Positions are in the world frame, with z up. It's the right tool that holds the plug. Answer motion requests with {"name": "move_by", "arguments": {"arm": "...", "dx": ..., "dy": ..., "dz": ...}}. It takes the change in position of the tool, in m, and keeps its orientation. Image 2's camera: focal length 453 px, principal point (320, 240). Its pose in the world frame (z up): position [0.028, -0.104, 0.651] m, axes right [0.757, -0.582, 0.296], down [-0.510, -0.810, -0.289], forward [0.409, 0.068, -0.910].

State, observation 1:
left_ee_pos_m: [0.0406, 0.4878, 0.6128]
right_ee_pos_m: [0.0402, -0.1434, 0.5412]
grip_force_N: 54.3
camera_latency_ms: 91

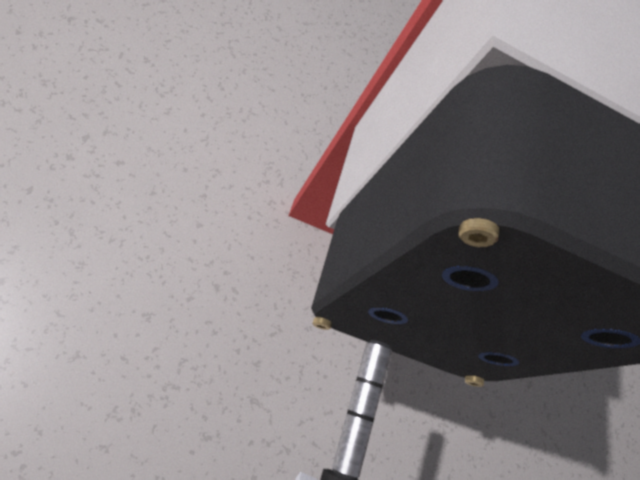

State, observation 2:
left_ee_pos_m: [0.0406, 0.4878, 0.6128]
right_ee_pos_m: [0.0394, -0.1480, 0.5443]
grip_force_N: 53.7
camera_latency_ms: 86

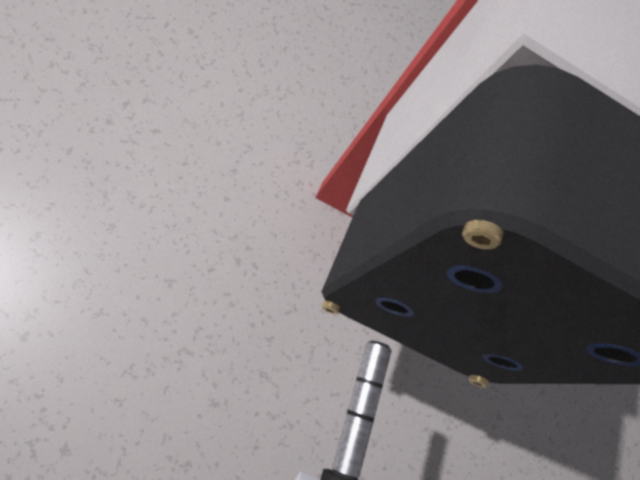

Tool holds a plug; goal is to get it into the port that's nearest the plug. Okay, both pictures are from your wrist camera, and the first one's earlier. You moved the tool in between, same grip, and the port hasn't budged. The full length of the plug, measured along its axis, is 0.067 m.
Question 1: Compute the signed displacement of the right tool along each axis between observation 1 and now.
[-0.0008, -0.0046, 0.0031]
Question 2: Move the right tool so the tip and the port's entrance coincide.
{"name": "move_by", "arguments": {"arm": "right", "dx": 0.0077, "dy": 0.0047, "dz": 0.0020}}
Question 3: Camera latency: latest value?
86 ms
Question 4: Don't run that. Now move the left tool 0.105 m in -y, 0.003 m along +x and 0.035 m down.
{"name": "move_by", "arguments": {"arm": "left", "dx": 0.0030, "dy": -0.1050, "dz": -0.0350}}
